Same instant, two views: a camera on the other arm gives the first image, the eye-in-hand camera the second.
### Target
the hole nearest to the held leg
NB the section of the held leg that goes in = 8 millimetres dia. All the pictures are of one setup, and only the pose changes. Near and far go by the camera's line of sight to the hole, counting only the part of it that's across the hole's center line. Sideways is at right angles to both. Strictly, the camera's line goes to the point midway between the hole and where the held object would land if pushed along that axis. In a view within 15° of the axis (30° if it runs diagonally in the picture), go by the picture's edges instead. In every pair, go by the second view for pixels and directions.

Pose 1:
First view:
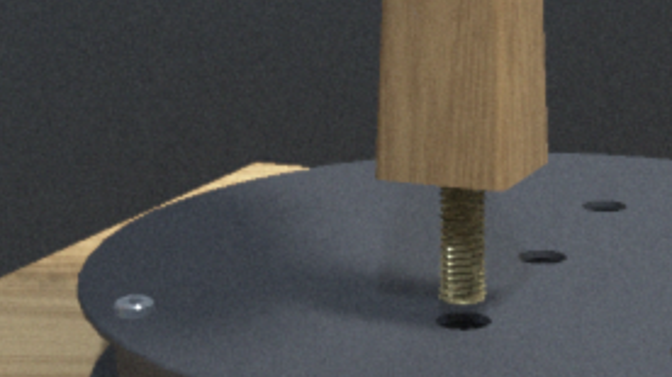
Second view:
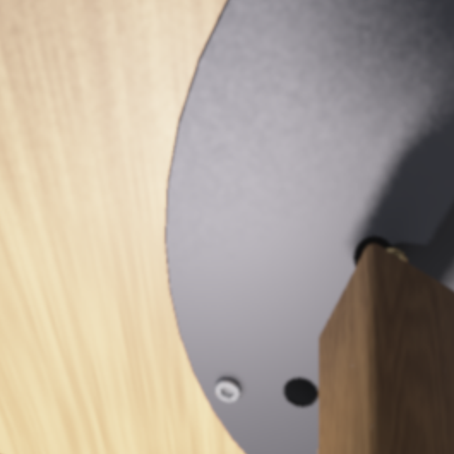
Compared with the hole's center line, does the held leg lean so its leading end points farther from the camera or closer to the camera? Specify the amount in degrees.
0.0°
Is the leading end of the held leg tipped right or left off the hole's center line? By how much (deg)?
0.0°
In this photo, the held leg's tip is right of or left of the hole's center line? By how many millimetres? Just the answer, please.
Right, 4 mm

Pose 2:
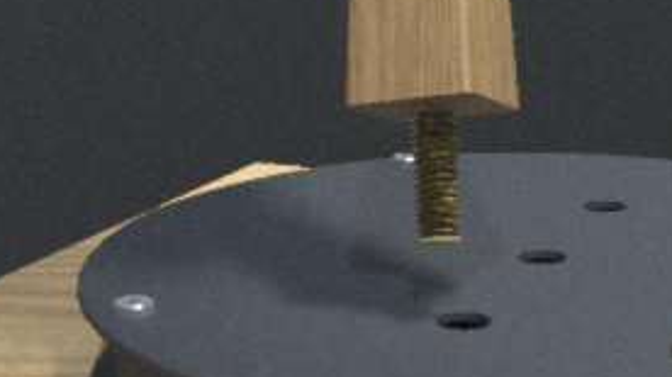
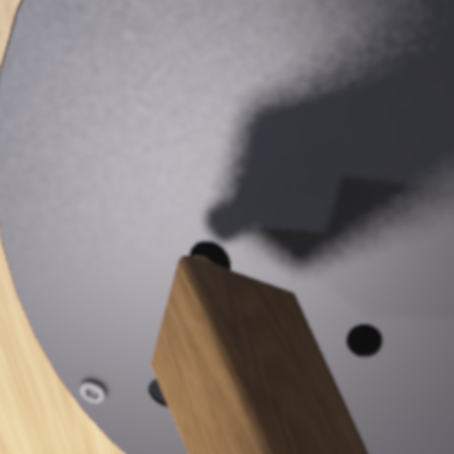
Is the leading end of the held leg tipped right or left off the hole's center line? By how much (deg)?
Left, 18.5°
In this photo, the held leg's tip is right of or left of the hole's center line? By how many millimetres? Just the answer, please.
Left, 2 mm

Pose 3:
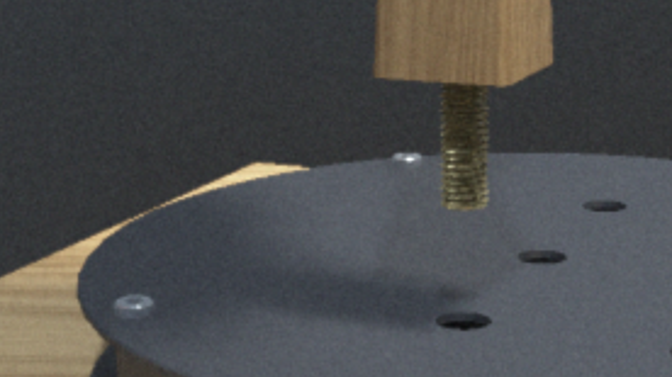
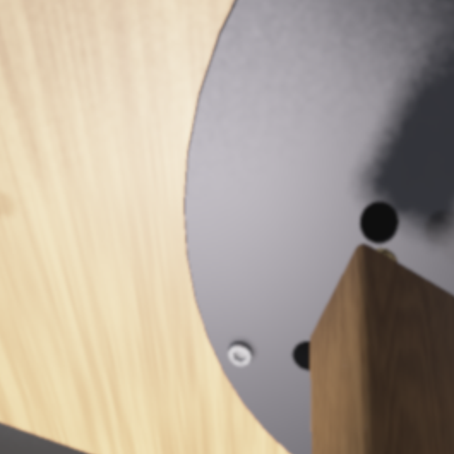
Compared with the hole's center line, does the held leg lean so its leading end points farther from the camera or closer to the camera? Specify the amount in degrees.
0.0°
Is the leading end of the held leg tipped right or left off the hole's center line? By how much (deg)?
0.0°
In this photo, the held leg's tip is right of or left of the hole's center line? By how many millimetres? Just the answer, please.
0 mm

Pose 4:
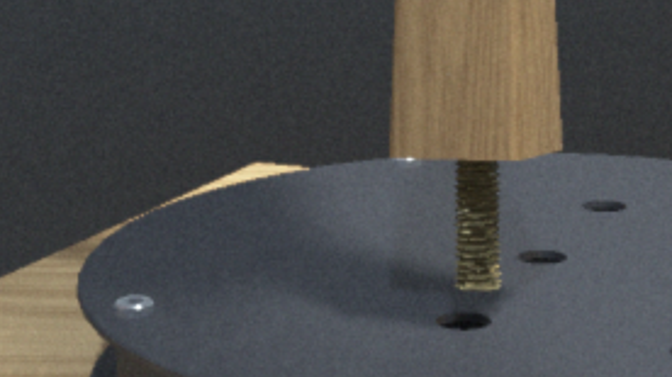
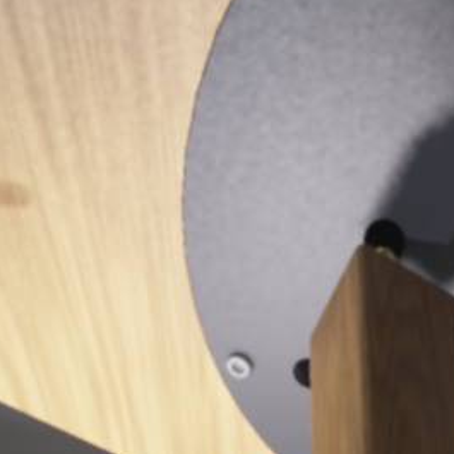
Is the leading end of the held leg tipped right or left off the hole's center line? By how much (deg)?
Left, 8.2°

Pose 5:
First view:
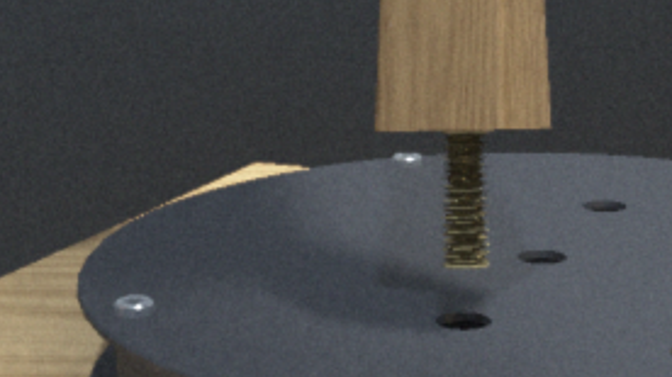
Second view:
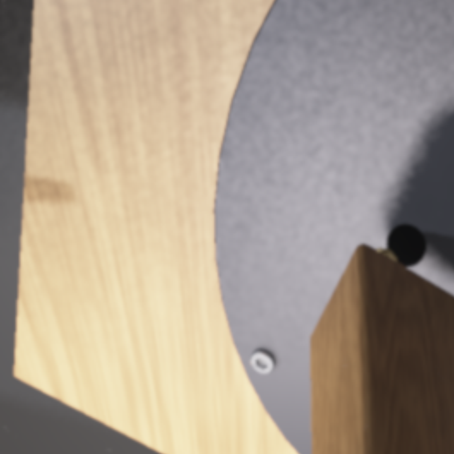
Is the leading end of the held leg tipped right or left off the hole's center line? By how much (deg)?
Left, 11.6°
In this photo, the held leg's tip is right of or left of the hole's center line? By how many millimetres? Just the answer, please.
Left, 4 mm

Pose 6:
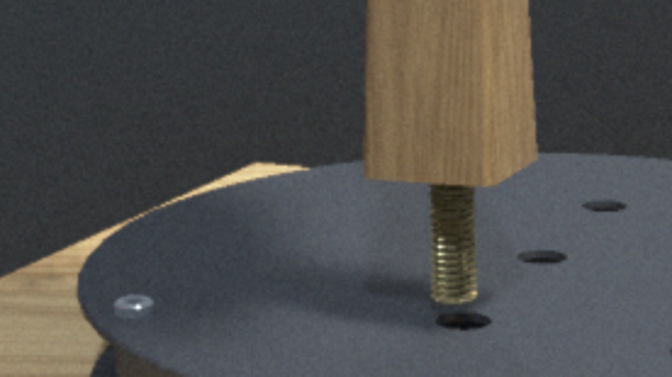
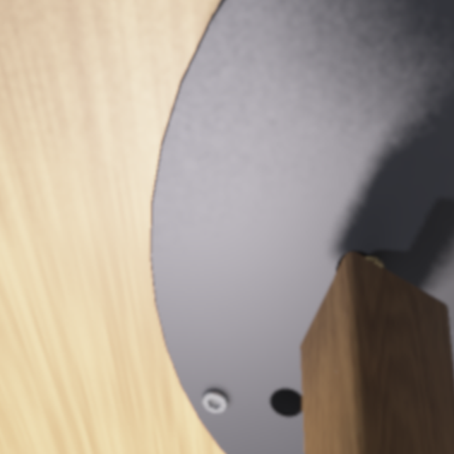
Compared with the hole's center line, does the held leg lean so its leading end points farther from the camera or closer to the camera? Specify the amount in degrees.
Farther, 1.1°
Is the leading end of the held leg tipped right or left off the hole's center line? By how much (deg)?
Left, 1.4°
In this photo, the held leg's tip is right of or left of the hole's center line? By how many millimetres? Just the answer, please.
Right, 3 mm
